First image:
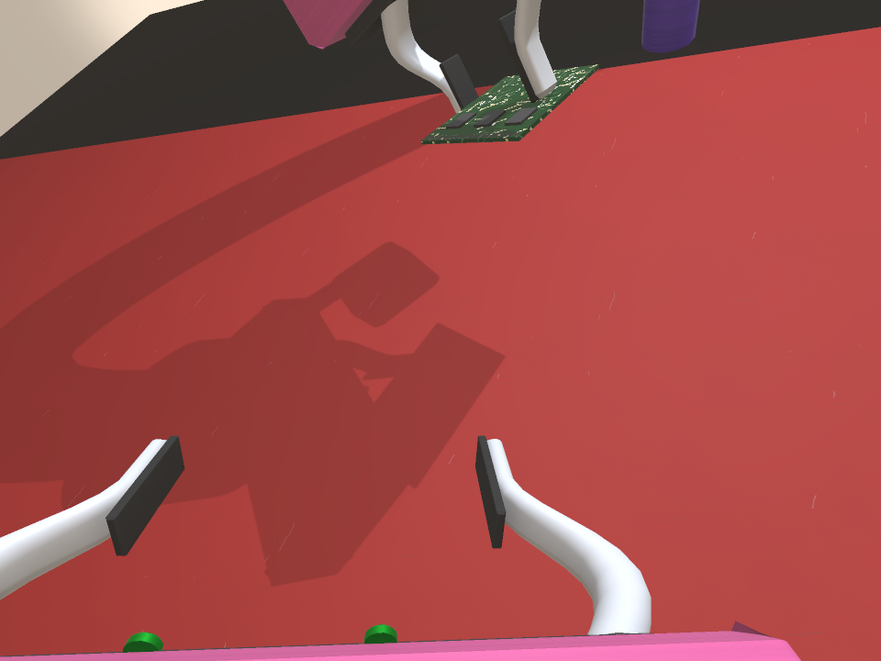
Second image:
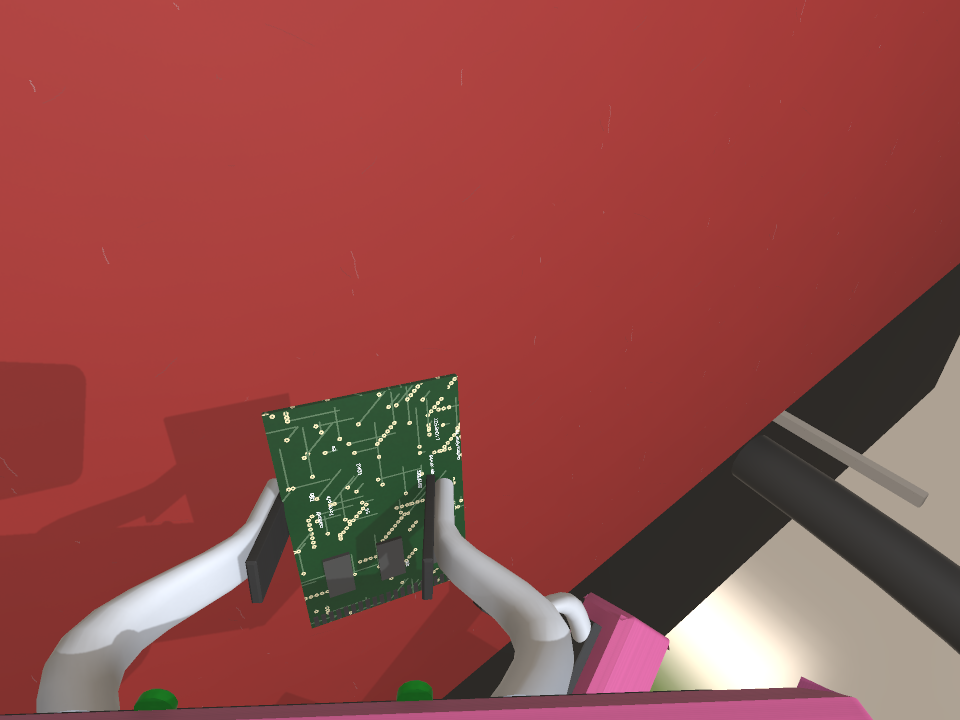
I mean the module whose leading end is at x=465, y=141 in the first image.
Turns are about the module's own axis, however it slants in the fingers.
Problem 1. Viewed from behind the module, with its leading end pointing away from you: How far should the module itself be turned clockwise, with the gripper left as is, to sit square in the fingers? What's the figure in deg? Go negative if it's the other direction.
19

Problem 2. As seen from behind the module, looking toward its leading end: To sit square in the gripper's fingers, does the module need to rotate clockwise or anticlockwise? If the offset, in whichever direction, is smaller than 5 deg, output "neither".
Clockwise

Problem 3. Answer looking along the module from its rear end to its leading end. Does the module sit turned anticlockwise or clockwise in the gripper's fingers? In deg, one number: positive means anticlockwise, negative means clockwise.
19
